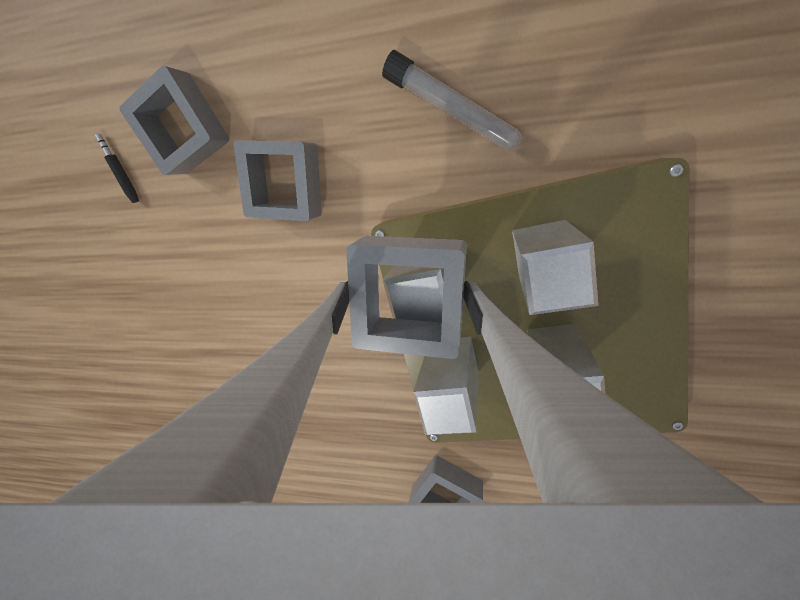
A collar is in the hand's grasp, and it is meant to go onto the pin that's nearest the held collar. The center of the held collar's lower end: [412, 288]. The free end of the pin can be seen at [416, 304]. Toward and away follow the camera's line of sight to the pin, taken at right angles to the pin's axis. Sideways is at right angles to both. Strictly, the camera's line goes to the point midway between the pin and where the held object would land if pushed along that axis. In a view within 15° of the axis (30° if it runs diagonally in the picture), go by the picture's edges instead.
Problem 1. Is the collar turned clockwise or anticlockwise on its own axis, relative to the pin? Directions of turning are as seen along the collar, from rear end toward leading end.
Clockwise

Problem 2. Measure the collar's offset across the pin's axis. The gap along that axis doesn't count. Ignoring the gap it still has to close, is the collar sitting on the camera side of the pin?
Yes

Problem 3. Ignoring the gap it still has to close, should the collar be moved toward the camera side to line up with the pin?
No

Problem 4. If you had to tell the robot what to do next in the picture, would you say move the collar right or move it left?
I'd say move it right.

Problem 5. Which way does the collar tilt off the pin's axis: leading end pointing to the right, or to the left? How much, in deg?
0°

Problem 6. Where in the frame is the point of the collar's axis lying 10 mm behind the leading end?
[407, 296]

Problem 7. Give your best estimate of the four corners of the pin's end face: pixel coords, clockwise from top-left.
[386, 284], [436, 276], [447, 323], [399, 330]

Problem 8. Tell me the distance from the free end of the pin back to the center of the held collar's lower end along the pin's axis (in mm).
2.4

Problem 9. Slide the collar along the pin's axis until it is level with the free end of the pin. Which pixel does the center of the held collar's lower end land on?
[413, 286]

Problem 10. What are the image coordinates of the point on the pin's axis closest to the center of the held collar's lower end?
[415, 306]

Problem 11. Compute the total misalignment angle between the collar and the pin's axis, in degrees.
0
